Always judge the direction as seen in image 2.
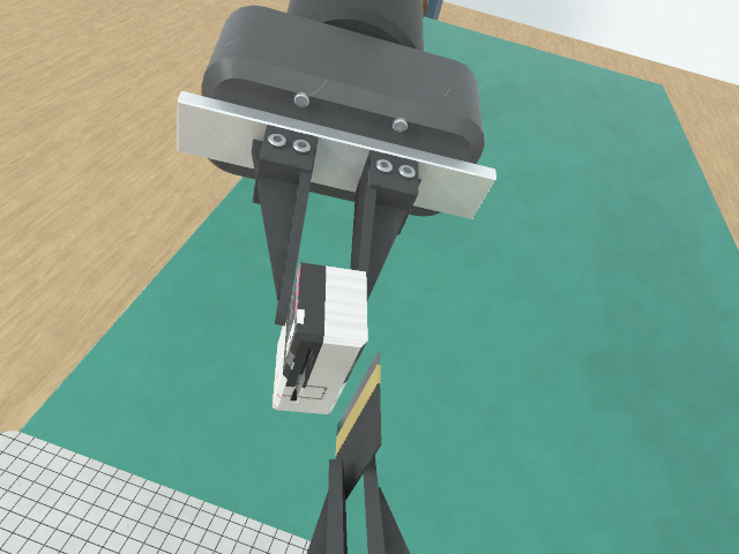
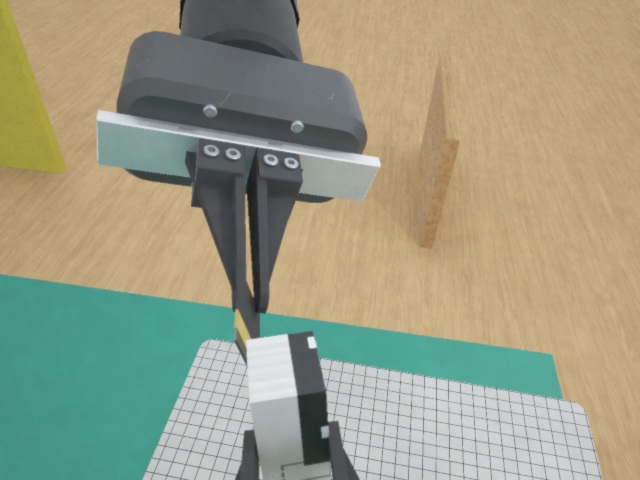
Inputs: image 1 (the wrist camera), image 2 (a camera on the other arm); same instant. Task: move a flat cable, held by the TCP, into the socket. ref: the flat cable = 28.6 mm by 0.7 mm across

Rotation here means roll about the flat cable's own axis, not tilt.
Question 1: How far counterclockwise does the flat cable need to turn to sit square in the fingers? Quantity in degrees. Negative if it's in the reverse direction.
-25

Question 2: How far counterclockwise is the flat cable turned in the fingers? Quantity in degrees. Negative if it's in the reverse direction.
25
